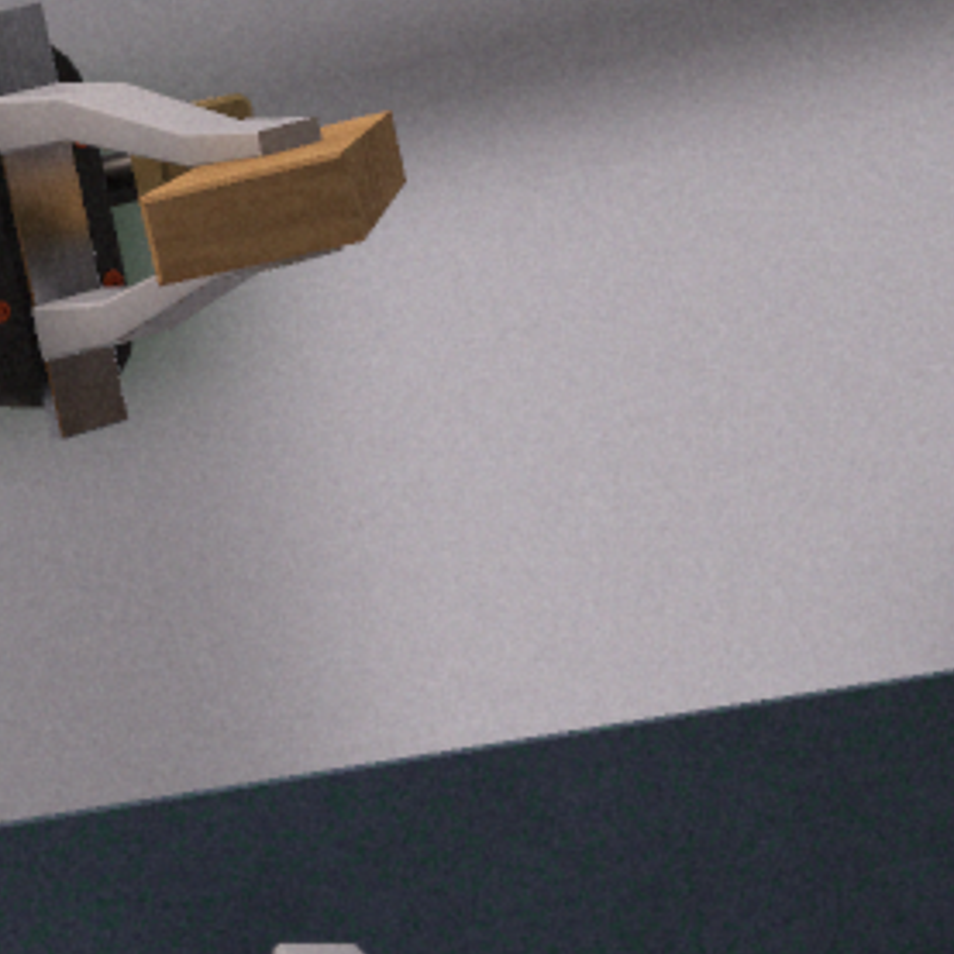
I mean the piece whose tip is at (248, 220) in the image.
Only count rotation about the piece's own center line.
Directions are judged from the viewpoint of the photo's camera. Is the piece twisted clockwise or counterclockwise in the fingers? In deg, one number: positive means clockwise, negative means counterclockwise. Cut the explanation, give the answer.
-1
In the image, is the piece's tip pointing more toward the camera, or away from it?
Toward
